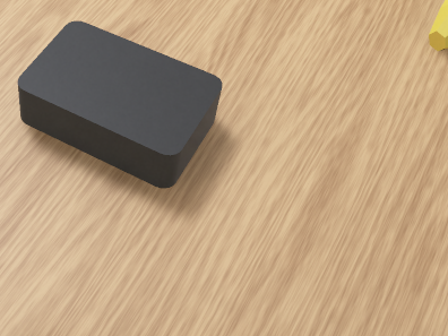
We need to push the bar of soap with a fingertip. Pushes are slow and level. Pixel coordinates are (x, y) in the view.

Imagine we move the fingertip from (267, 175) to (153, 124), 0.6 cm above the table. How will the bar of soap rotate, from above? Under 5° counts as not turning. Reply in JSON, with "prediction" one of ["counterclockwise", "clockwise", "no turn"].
{"prediction": "no turn"}
